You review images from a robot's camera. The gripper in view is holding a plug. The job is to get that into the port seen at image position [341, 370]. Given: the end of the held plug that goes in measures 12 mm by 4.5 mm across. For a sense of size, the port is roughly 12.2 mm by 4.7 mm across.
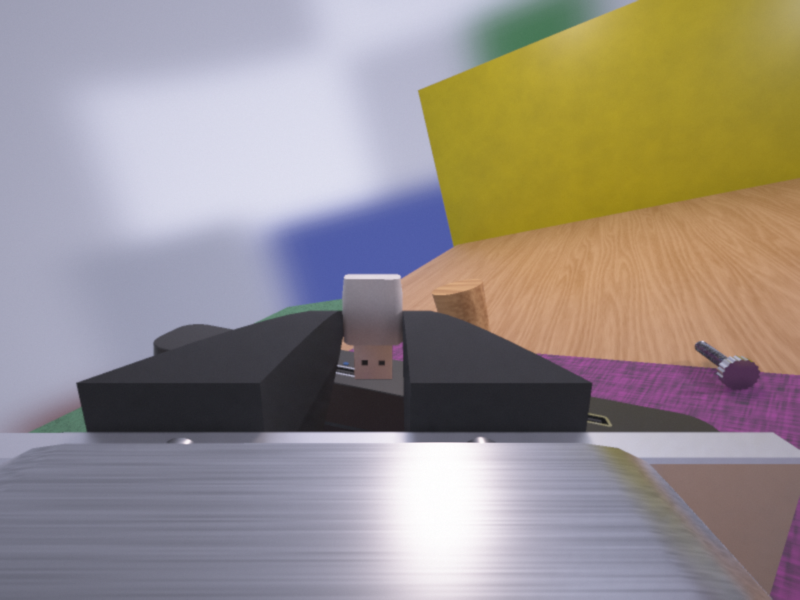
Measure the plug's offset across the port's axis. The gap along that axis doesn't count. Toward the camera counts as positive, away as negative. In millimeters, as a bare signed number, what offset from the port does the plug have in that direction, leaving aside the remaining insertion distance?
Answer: 16
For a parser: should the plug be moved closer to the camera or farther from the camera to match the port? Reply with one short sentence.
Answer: It should be moved farther from the camera.
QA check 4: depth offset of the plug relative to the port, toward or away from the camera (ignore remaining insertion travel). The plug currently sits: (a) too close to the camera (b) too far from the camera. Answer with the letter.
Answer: a
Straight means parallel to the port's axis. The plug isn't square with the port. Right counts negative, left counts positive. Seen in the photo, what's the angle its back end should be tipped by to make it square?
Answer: -7°
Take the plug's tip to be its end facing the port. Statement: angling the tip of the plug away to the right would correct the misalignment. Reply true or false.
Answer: false
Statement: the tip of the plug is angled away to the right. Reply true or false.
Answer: true
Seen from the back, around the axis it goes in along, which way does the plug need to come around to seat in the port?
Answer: Clockwise
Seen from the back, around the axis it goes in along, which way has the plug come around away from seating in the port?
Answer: Counterclockwise
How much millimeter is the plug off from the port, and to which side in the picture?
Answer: 11 mm to the right
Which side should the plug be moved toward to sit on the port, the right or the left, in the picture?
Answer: left
